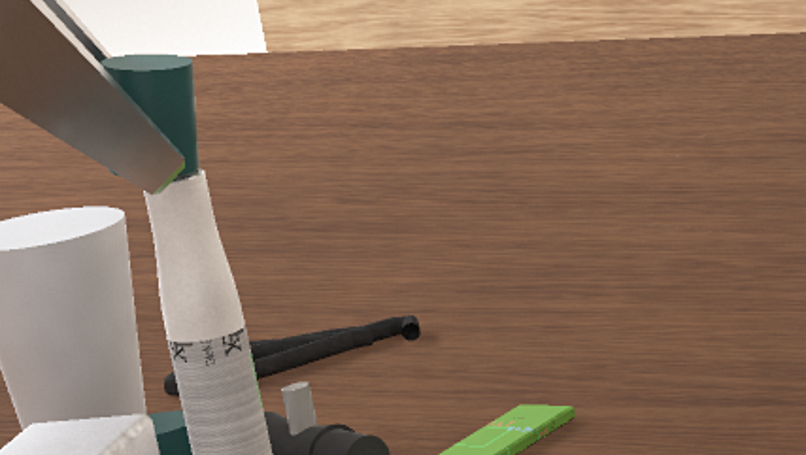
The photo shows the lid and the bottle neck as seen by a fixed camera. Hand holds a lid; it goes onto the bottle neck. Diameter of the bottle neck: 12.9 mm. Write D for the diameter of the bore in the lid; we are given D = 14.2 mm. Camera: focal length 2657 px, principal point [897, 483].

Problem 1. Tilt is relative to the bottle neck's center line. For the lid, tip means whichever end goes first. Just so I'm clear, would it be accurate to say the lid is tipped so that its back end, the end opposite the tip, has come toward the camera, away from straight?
Yes
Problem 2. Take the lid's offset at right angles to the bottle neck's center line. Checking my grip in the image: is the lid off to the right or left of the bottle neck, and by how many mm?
Left, 3 mm
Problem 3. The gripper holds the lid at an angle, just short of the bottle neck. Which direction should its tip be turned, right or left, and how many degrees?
Right, 8 degrees
